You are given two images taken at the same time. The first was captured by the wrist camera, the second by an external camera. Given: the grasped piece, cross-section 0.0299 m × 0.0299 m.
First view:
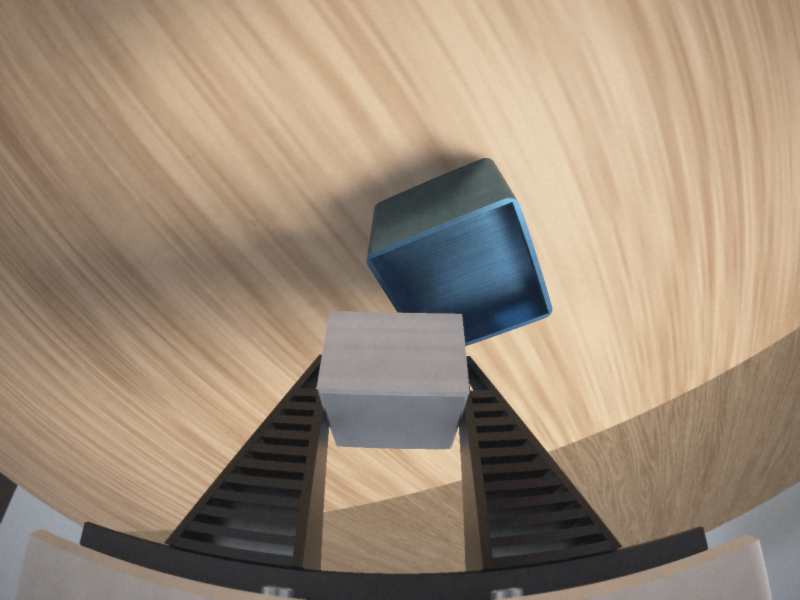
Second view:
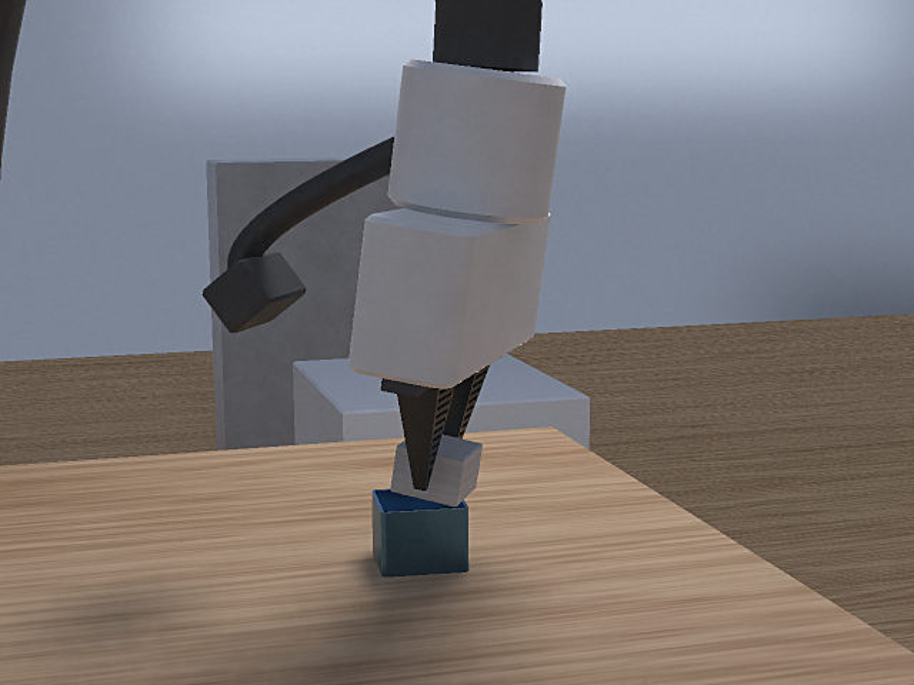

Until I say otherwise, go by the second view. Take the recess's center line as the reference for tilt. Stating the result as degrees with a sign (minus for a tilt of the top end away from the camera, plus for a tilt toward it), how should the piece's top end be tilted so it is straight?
-4°
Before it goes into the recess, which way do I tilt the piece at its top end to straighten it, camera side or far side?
Far side
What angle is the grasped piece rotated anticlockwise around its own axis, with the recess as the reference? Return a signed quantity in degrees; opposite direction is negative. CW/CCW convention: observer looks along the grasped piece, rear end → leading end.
-27
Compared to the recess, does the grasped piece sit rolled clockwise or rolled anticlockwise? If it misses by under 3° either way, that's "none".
Clockwise
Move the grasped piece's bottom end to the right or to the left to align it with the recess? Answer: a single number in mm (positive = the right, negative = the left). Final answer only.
-6.4
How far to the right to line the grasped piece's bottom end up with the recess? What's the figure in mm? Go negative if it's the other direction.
-6.4
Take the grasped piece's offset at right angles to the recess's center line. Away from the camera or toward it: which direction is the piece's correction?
Away from the camera.
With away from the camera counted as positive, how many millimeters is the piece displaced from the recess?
-20.8 mm
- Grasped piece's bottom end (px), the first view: (395, 349)
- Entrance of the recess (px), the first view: (466, 287)
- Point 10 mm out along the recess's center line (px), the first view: (471, 313)
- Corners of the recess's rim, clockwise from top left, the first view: (369, 259), (512, 201), (548, 313), (429, 354)
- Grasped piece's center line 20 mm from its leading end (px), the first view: (393, 420)
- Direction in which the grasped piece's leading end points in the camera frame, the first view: [0.02, -0.74, 0.67]
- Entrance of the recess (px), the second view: (419, 498)
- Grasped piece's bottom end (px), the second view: (433, 490)
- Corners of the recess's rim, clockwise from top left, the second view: (374, 490), (452, 486), (465, 507), (383, 512)
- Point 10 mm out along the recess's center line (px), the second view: (418, 477)
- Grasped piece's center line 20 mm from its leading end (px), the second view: (440, 446)
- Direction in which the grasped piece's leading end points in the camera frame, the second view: [-0.15, 0.96, 0.22]
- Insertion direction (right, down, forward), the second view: [0.01, 0.99, 0.16]
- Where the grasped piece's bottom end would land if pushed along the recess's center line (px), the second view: (433, 511)
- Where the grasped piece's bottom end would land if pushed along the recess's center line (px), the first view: (396, 324)
